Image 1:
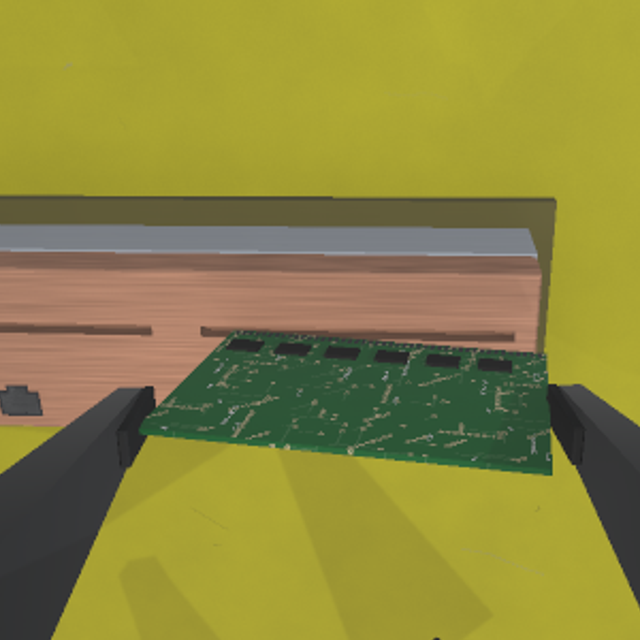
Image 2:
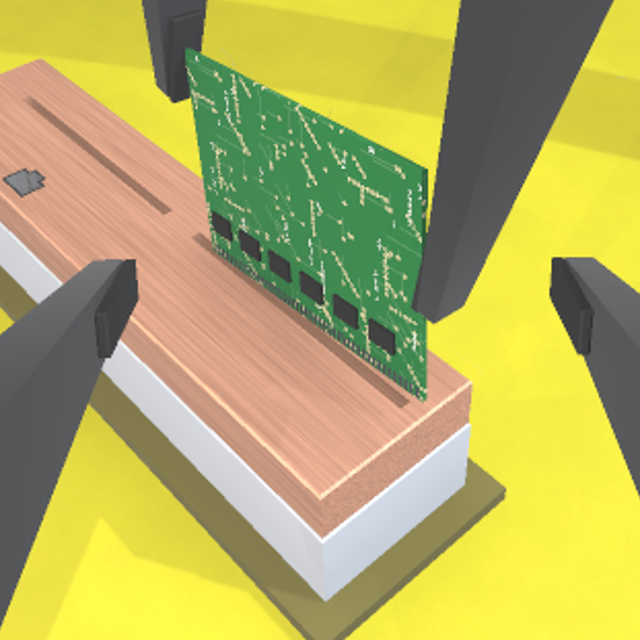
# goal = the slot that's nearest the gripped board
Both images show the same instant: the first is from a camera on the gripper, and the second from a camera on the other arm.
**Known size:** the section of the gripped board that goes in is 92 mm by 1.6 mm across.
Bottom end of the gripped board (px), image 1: [385, 343]
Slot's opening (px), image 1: [355, 334]
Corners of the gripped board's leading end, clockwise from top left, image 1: [241, 329], [538, 352], [537, 357], [241, 334]
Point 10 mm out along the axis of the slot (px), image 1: [352, 347]
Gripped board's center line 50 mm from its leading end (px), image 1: [351, 417]
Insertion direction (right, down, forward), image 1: [0.08, -0.42, 0.90]
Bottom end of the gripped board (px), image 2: [309, 317]
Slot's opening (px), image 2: [290, 312]
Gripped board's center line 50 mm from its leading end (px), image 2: [296, 162]
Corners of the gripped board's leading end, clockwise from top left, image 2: [217, 254], [221, 252], [420, 395], [416, 398]
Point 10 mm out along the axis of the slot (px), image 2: [289, 286]
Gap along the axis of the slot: 4.9 mm
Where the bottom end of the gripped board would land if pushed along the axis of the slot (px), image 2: [309, 330]
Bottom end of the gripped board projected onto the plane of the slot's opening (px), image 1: [386, 336]

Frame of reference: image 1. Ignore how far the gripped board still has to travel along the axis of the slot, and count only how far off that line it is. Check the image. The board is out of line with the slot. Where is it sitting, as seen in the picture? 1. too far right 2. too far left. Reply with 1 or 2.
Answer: 1

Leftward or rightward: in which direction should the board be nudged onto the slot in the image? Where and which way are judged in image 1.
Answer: Leftward

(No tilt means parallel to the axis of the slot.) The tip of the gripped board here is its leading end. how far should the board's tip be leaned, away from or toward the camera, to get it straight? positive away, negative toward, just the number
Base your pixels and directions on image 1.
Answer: -2°

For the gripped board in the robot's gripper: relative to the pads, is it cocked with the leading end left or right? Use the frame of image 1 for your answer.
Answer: Right

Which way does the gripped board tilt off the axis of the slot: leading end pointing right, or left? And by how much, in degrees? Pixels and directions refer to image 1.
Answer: Right, 6°

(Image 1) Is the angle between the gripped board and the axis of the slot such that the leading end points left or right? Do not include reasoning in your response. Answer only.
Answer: Right

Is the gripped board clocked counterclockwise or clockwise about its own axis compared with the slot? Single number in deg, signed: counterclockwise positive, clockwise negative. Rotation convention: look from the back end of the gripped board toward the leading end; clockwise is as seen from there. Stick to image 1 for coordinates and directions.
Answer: -1

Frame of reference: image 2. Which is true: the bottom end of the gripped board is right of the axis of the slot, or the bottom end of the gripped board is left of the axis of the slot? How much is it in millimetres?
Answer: Right, 5.0 mm
